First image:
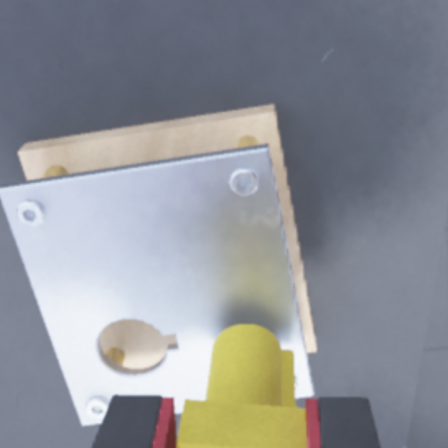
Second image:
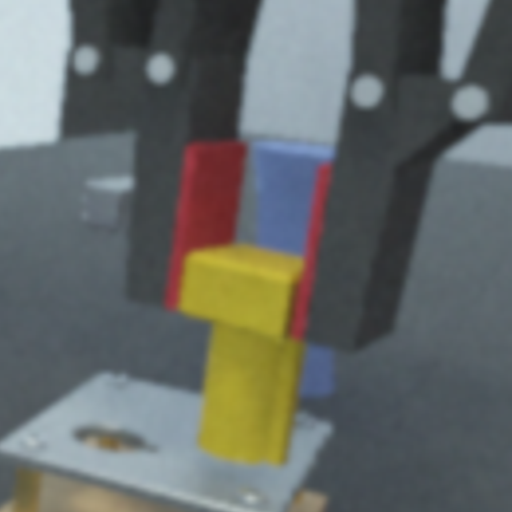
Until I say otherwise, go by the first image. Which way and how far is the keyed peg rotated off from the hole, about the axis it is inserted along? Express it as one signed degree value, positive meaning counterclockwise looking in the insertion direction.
-15°

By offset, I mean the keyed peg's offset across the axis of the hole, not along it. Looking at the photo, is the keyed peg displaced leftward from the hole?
No

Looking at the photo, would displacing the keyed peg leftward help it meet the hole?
Yes

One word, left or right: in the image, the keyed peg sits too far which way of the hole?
right

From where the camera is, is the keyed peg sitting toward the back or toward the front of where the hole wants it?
front

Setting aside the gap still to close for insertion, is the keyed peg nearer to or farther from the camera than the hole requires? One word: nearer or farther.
nearer

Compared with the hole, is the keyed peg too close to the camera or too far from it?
Too close
